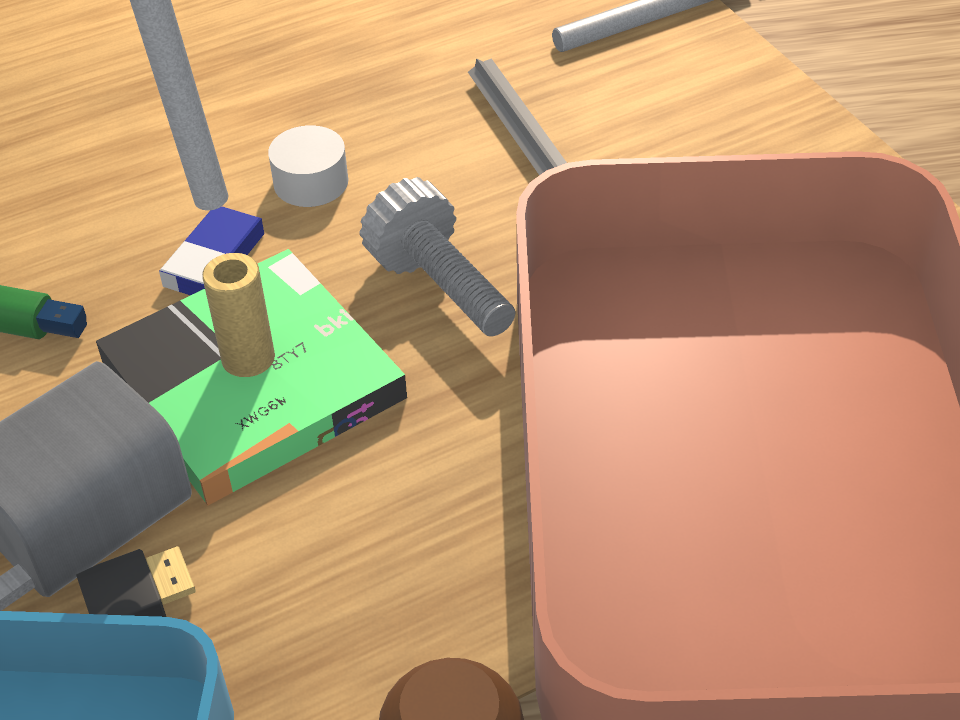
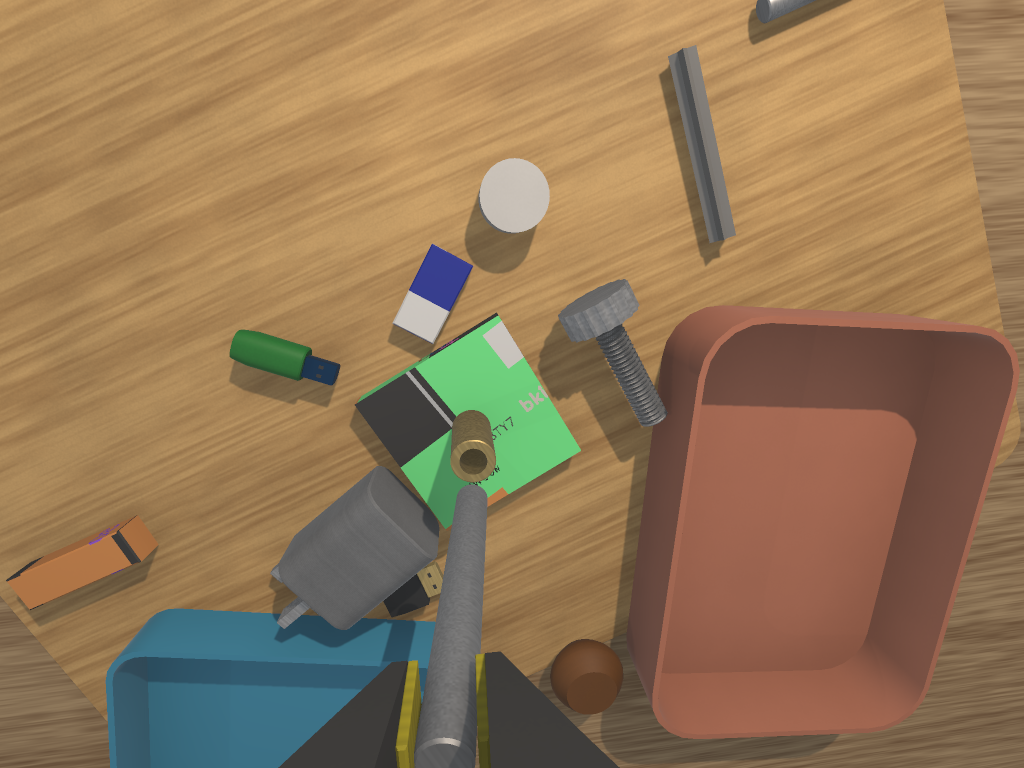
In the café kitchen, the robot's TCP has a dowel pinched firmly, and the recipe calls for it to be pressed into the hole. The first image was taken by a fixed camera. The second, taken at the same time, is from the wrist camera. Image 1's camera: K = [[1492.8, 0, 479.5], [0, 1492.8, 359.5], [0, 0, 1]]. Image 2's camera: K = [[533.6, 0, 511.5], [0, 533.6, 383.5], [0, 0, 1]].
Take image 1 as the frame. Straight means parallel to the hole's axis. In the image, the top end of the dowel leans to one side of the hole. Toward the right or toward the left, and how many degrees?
Toward the left, 4°
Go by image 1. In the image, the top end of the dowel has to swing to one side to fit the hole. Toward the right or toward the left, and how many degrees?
Toward the right, 4°
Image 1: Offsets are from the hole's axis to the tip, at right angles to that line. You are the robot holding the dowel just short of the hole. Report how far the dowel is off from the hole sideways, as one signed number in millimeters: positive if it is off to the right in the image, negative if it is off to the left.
-1.0 mm
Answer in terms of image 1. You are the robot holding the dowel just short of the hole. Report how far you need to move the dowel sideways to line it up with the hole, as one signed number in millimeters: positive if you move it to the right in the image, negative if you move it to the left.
+1.0 mm
